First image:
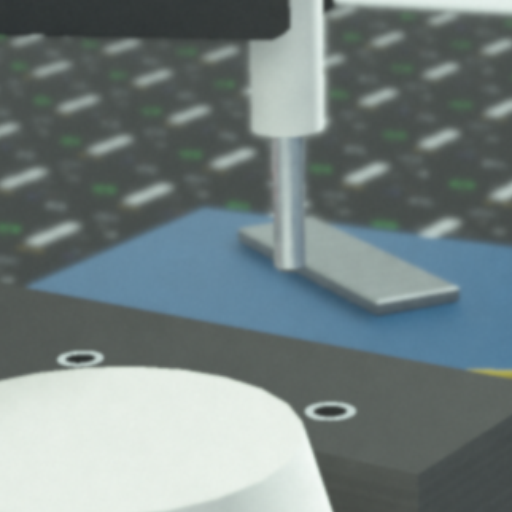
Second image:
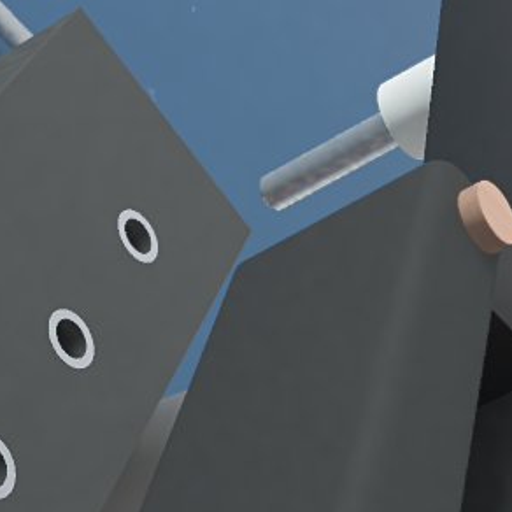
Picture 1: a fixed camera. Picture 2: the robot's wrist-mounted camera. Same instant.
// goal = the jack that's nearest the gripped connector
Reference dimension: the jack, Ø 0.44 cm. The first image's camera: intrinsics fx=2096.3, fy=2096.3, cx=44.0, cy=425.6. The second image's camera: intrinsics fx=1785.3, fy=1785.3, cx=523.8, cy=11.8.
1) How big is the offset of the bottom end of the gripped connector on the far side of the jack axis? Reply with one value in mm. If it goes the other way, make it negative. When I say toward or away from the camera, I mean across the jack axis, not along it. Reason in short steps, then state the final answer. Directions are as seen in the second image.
The second image: leading end at (267, 195), jack at (137, 236)
The first image: leading end at (290, 268), jack at (330, 411)
Let g be the gap along the axis, d the offset away from the second image's camera, and s the offset downward in the second image
s ≈ 3.0 mm
In the second image it looks 13.8 mm out along the axis: 0.84 g + 0.54 d = 13.8
In the first image it looks 18.1 mm out along the axis: 0.94 g - 0.27 d - 0.23 s = 18.1
Solving: g = 18.9 mm, d = -3.8 mm
So: -3.8
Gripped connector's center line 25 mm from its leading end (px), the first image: (286, 72)
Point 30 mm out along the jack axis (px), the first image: (327, 184)
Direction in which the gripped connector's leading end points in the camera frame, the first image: [0.06, 0.93, 0.35]
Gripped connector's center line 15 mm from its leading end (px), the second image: (380, 133)
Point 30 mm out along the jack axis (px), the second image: (350, 118)
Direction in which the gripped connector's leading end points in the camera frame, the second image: [-0.83, 0.46, 0.32]
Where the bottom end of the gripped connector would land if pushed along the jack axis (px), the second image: (133, 268)
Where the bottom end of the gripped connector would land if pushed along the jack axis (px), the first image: (293, 409)
